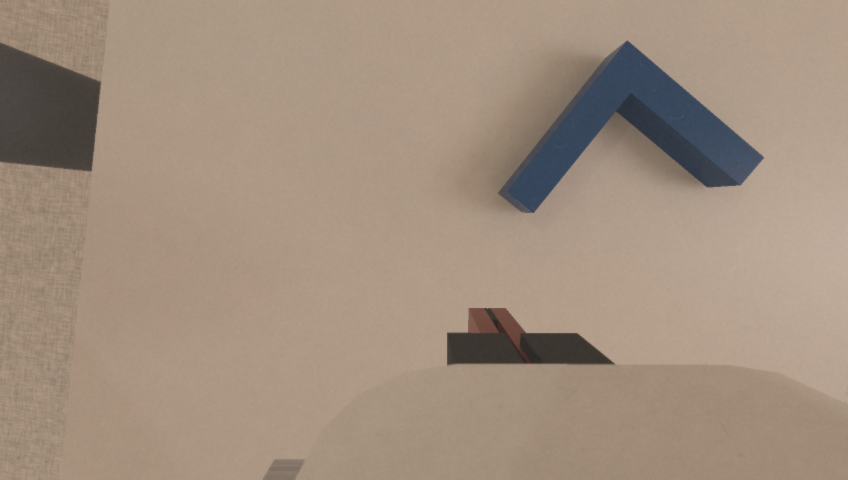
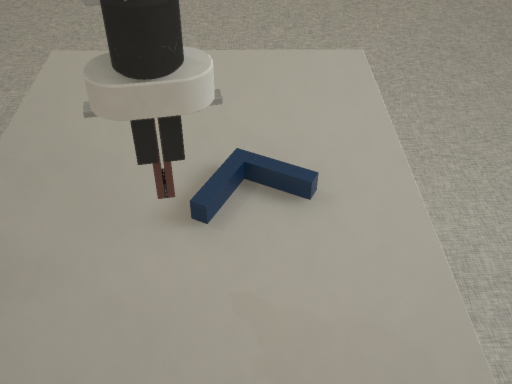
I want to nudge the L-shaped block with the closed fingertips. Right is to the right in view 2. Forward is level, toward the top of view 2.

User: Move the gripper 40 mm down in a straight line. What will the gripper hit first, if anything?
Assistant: Nothing
